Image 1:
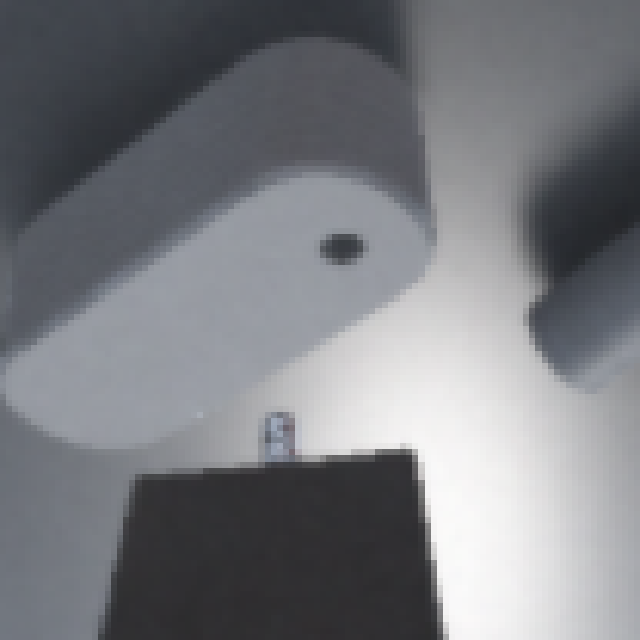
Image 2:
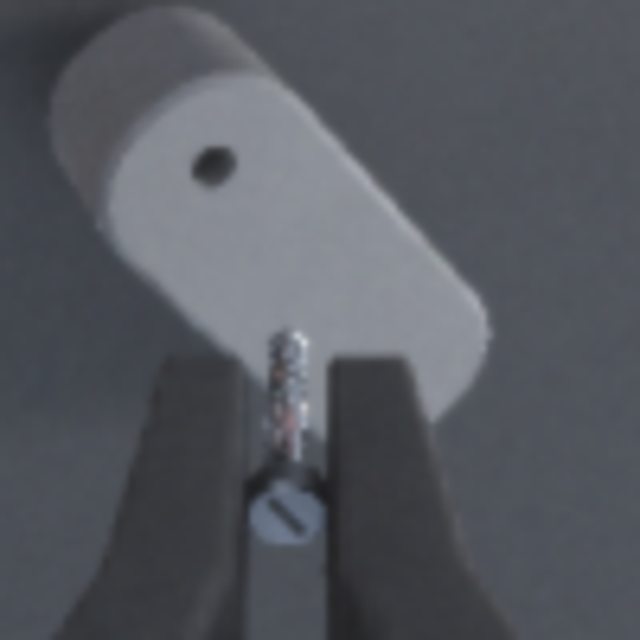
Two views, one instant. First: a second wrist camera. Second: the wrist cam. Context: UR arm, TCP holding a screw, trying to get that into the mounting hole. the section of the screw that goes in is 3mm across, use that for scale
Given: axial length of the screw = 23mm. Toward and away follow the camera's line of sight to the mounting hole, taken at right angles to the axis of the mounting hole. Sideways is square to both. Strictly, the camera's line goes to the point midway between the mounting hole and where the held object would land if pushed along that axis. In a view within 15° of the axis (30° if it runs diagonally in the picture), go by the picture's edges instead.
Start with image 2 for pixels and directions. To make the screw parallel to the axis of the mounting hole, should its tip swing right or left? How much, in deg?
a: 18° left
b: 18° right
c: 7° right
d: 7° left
a

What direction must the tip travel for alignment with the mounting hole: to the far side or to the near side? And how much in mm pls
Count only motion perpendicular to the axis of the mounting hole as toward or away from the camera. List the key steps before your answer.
Image 2: tip at x=286, y=344, mounting hole at x=214, y=167
Image 1: tip at x=279, y=424, mounting hole at x=342, y=248
Let g be the gap along the axis, d the offset away from image 2's camera, and s the offset to the right in image 2
s ≈ -4.5 mm
In image 2 it looks 15.1 mm out along the axis: 0.55 g + 0.84 d + 0.02 s = 15.1
In image 1 it looks -6.2 mm across the axis (right is positive): -0.82 d + 0.57 s = -6.2
Solving: g = 20.8 mm, d = 4.4 mm
Final answer: Near side, 4.4 mm

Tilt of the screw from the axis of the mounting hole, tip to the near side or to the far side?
Far side
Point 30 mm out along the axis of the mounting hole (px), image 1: x=358, y=515
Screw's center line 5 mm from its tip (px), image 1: x=279, y=456
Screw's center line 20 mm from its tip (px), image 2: x=286, y=492
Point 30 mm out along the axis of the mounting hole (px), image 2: x=351, y=333
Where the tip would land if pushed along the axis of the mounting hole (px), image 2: x=199, y=227
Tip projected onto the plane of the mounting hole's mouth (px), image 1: x=276, y=243
